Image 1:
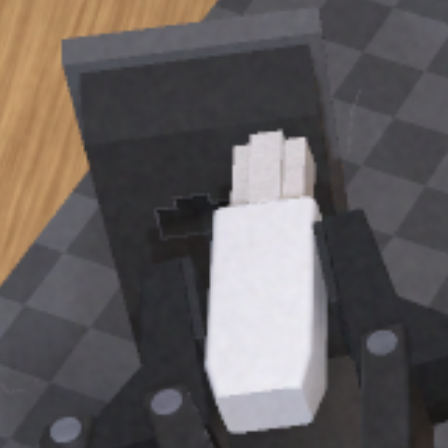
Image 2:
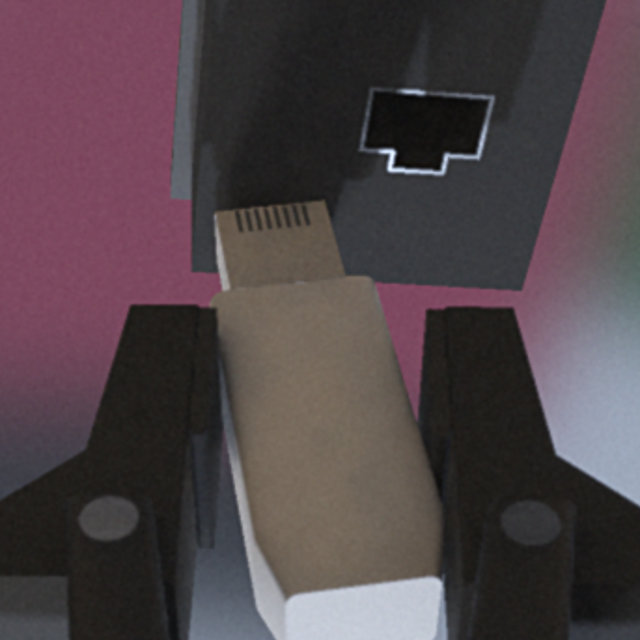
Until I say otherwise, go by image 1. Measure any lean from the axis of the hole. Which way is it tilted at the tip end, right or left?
right

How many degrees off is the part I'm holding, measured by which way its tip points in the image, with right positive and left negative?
7°

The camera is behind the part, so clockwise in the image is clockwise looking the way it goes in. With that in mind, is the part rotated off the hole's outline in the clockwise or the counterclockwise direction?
It's rotated off in the counterclockwise direction.

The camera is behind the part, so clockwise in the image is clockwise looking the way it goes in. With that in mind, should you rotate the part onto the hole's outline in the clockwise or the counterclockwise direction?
Rotate it in the clockwise direction.

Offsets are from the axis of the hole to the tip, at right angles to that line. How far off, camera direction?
14.8 mm too close to the camera.

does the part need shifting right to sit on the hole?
no

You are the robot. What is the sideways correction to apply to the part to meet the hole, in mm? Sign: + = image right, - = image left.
-13.6 mm
